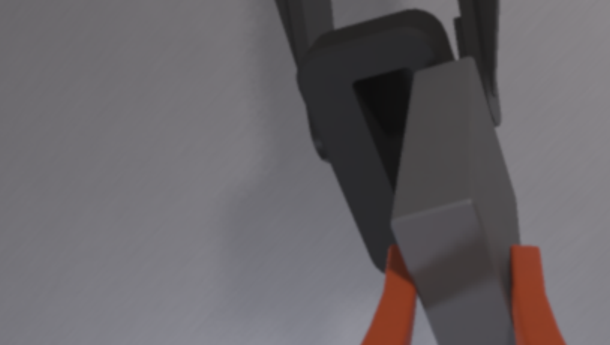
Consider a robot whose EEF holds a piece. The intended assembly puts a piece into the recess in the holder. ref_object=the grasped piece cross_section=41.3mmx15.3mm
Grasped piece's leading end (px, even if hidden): (467, 139)
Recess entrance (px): (408, 149)
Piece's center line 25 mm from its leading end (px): (466, 182)
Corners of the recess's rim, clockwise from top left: (349, 81), (410, 65), (462, 211), (405, 224)
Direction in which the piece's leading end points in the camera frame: [-0.01, -0.52, 0.86]
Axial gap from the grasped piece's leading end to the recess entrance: 0.2 cm
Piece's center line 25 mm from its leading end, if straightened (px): (456, 185)
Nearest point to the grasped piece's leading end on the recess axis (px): (407, 152)
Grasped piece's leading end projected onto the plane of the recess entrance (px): (467, 136)

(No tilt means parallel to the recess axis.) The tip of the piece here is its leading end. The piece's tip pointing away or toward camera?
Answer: away

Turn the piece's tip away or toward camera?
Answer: toward

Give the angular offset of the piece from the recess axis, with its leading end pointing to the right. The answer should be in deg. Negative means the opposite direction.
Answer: -5

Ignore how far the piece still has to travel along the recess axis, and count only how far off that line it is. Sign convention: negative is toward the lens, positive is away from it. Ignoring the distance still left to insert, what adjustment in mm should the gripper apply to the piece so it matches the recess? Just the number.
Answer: 8

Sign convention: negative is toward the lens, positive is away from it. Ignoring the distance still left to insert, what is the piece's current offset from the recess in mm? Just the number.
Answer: -8

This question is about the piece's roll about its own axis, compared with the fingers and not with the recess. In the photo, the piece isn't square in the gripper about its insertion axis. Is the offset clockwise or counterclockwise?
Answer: Counterclockwise
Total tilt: 6°
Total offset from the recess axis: 1.6 cm
